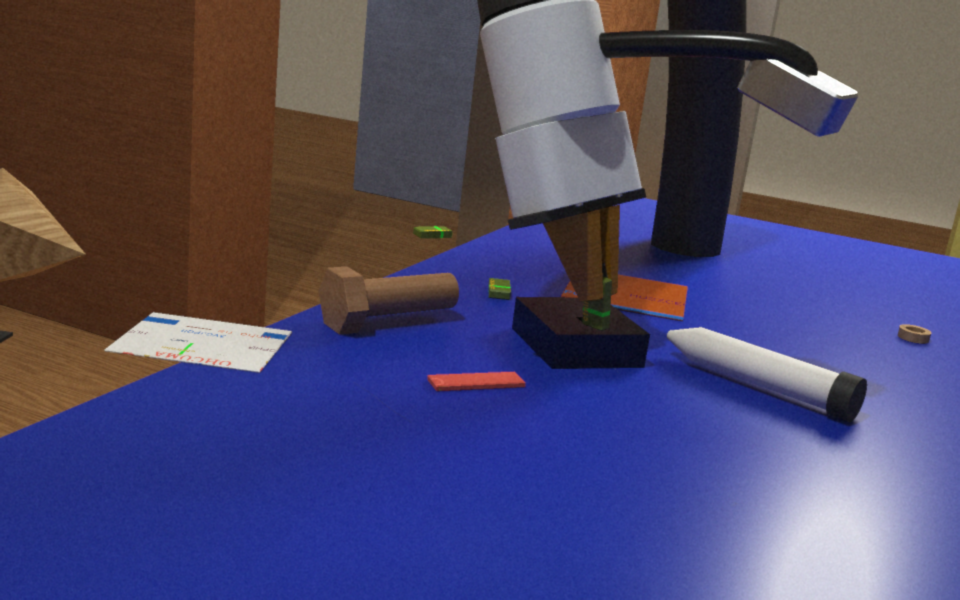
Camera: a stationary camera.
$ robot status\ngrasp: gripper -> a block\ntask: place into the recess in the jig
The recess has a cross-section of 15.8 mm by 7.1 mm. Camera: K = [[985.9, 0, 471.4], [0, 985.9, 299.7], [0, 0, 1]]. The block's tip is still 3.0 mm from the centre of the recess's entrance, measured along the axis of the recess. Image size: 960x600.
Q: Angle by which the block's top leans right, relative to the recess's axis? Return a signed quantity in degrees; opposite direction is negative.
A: -5
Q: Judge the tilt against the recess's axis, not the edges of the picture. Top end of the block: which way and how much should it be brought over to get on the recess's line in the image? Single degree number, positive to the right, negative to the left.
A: 5°
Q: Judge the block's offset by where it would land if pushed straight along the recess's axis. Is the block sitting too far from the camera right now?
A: No
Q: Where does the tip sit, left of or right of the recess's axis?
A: right
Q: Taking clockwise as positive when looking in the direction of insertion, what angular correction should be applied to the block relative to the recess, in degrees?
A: 25°
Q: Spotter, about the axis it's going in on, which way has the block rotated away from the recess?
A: Counterclockwise
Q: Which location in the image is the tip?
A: [595, 327]
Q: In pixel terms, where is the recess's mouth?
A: [586, 321]
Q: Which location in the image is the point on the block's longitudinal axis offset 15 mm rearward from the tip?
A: [597, 302]
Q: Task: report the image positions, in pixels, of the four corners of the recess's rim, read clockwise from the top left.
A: [575, 317], [586, 317], [597, 326], [586, 326]
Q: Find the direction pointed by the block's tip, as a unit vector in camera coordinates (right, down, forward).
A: [-0.01, 0.94, 0.34]
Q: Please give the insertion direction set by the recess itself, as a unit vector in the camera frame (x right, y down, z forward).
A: [-0.11, 0.95, 0.30]
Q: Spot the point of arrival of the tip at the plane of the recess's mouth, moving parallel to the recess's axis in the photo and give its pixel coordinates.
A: [594, 331]
